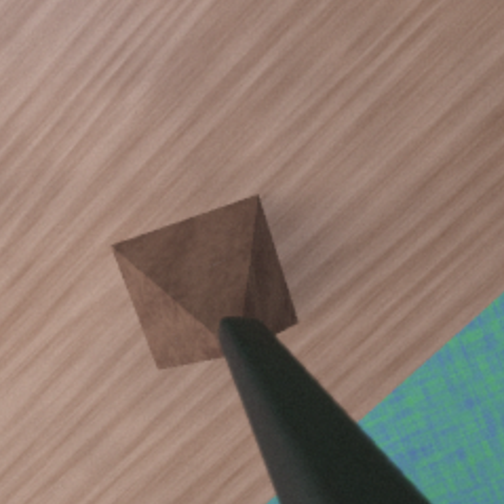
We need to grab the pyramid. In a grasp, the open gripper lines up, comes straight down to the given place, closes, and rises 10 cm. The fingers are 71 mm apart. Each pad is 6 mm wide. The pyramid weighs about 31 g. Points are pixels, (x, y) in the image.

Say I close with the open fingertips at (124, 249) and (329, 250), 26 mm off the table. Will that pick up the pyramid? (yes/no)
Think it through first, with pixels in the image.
Way in: clear.
Between the pads: nothing. They close 9 mm to the side of it.
Answer: no
